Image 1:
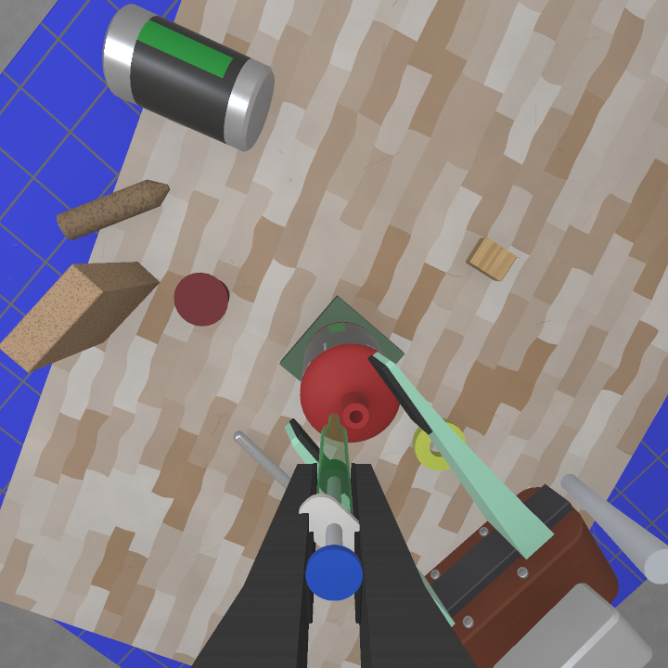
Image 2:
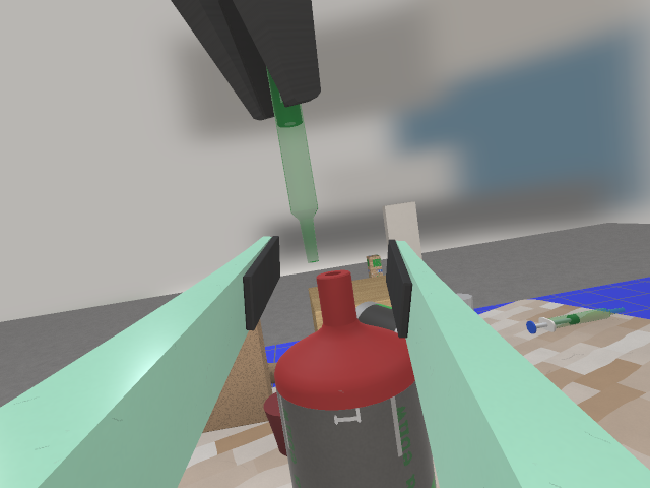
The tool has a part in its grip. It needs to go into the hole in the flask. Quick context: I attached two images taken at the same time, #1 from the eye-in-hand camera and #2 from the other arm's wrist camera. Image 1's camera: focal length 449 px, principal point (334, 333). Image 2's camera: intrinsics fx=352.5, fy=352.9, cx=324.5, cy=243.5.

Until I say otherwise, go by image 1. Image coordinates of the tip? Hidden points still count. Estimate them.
(333, 417)
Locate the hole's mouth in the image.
(356, 416)
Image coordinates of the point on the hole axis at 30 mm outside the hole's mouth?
(363, 447)
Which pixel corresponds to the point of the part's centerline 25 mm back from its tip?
(333, 442)
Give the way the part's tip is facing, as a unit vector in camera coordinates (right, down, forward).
[0.00, -0.16, 0.99]
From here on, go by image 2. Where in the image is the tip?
(313, 261)
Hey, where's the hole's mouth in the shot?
(333, 273)
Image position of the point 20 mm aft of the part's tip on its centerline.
(303, 204)
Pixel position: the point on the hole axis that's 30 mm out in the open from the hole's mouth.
(319, 181)
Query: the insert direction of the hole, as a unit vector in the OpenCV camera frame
[0.15, 0.98, 0.10]
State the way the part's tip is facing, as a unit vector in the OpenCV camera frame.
[0.16, 0.98, 0.06]
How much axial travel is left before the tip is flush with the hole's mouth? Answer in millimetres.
4 mm
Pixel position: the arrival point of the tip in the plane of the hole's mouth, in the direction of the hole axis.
(314, 272)
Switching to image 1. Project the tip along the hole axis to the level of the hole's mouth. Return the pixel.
(333, 414)
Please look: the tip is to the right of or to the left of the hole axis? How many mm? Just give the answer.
Left, 9 mm
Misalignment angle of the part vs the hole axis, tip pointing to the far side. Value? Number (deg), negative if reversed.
1
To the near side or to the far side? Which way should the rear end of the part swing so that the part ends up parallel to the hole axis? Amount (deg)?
Far side, 1°
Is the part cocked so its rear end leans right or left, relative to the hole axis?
Left
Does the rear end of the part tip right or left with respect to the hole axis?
Left
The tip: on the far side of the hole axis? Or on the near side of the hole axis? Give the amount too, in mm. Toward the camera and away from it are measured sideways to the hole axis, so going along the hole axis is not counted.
Near side, 3 mm
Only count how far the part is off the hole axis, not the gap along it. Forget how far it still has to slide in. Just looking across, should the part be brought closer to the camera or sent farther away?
farther away
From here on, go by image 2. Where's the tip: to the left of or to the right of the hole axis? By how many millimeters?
Left, 6 mm
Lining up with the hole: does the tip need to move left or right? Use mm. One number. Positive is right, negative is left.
6
